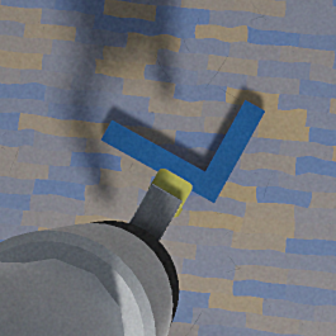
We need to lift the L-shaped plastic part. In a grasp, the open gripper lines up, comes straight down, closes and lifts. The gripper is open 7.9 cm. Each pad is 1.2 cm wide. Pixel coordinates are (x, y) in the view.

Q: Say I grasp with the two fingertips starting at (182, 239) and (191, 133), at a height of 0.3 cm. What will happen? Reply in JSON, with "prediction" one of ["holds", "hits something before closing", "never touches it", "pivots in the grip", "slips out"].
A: {"prediction": "holds"}
